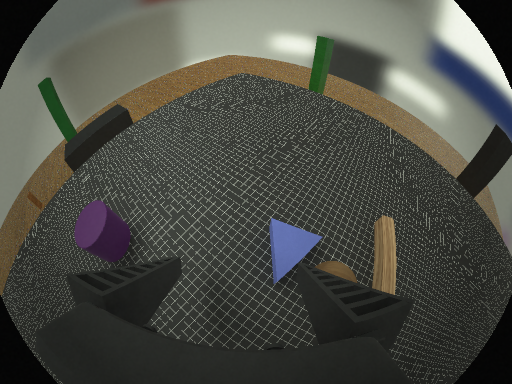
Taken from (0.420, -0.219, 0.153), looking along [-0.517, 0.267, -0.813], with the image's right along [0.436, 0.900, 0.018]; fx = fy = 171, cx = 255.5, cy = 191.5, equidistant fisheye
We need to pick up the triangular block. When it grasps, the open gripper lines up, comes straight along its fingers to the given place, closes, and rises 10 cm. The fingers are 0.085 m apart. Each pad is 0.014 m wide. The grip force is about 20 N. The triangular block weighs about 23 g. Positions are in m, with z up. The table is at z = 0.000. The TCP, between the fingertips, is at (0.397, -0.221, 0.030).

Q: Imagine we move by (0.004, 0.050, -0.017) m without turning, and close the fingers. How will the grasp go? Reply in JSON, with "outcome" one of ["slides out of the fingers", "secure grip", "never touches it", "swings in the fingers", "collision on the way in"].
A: {"outcome": "secure grip"}
